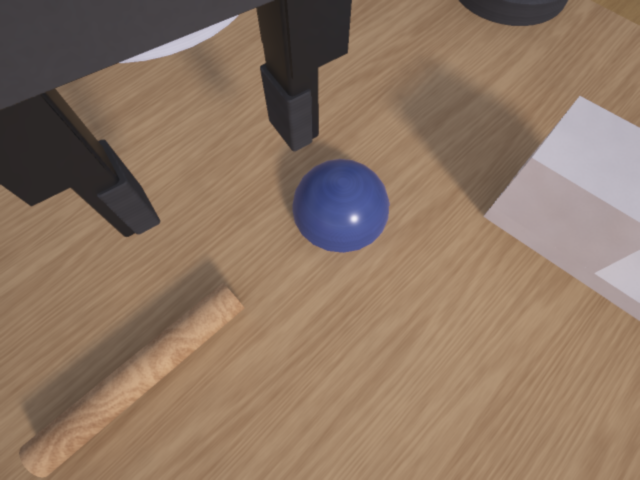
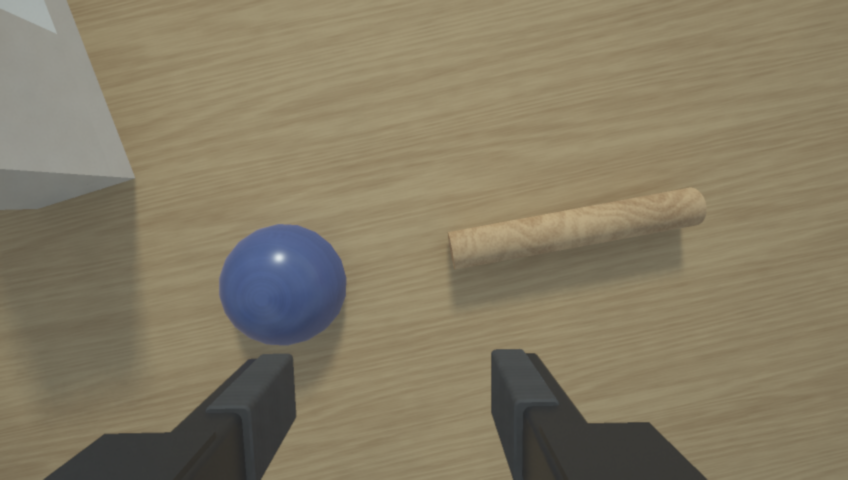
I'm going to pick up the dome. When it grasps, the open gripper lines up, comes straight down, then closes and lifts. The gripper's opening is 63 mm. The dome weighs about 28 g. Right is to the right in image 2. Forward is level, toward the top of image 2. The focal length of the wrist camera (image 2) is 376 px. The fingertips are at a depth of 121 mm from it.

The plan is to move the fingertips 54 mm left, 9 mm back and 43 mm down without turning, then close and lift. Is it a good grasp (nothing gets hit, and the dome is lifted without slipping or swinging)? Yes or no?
No
